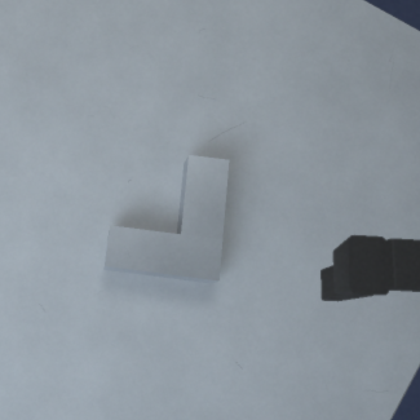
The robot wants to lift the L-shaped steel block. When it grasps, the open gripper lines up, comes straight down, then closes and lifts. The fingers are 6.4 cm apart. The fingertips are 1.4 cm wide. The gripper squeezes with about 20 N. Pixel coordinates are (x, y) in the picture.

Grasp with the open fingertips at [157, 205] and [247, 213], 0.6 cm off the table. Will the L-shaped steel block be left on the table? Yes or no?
No
